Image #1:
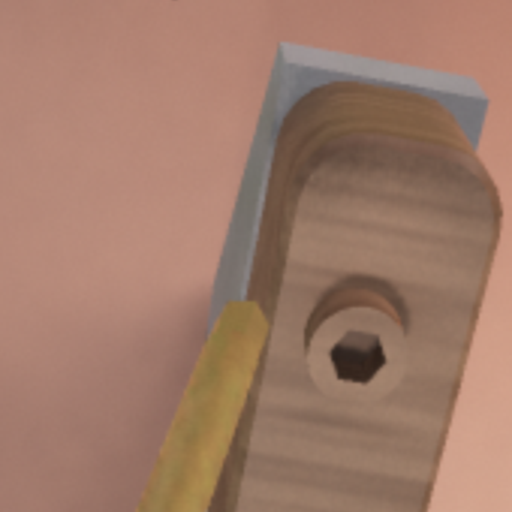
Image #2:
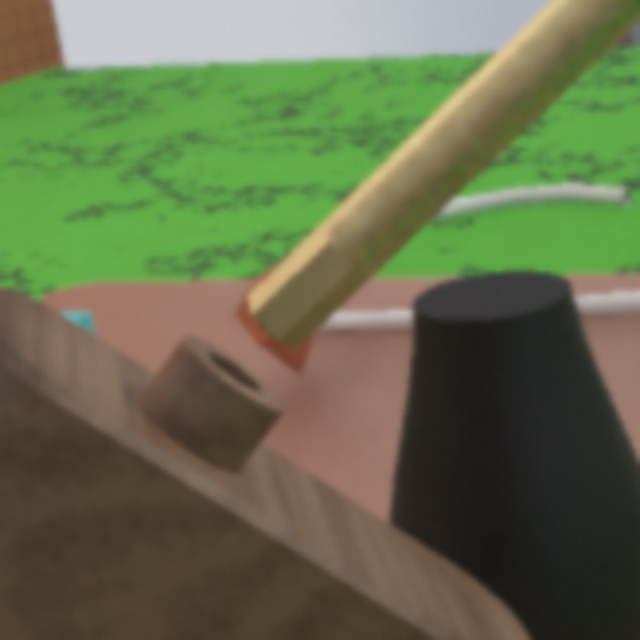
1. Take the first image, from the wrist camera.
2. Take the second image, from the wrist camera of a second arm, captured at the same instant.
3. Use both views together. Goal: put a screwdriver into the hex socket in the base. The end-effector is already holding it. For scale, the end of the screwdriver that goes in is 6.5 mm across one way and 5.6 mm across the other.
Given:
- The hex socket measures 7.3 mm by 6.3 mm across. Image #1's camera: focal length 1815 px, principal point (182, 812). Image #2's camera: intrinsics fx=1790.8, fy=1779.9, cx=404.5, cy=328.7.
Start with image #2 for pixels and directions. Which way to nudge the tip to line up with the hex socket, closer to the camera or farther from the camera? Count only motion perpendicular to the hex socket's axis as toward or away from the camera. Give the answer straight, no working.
Farther
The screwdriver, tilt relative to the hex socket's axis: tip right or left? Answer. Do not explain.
Left
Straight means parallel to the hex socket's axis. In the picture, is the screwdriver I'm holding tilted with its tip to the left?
Yes
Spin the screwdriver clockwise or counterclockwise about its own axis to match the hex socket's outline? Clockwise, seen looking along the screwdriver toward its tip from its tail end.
Clockwise
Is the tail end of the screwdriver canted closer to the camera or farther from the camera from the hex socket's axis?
Closer
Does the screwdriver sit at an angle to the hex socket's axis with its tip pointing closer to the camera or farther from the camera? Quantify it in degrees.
Farther, 7°
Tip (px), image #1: (242, 322)
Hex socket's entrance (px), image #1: (357, 357)
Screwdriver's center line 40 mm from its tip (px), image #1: (184, 477)
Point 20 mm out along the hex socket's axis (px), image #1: (372, 413)
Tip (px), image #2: (269, 325)
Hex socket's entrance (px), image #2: (235, 372)
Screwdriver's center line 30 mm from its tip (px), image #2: (513, 90)
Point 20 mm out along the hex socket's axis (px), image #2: (356, 210)
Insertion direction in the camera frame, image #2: [-0.60, 0.79, 0.12]
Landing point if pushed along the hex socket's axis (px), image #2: (214, 400)
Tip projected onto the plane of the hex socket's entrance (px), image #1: (240, 301)
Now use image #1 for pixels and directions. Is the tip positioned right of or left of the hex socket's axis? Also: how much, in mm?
Left, 13 mm
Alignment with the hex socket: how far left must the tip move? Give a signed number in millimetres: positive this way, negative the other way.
-13
